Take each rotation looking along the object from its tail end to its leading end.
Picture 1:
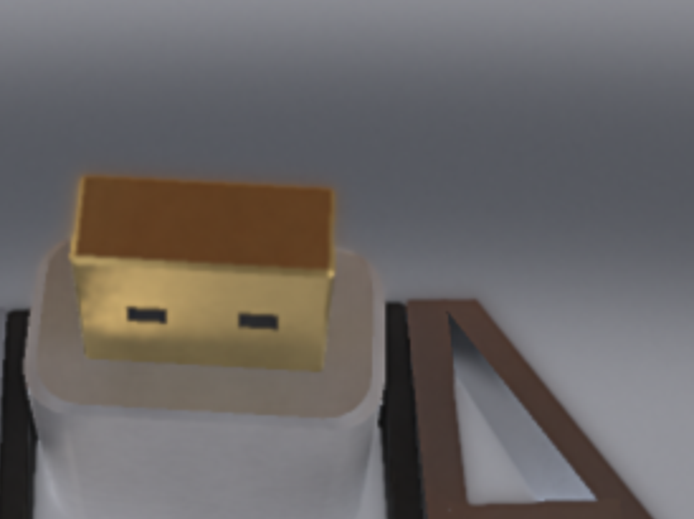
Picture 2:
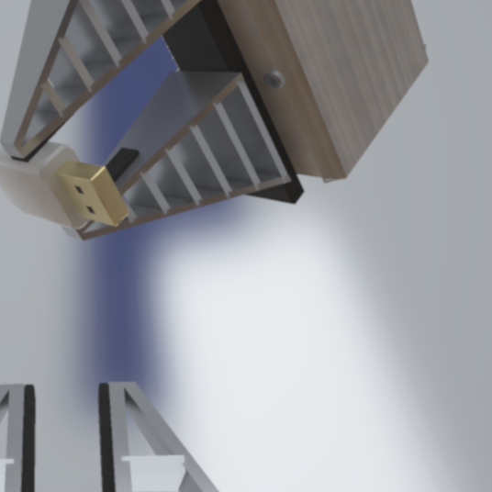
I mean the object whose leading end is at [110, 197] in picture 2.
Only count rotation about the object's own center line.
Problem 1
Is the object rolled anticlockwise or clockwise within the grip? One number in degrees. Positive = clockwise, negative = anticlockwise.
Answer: -5
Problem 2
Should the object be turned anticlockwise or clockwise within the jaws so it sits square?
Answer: Clockwise
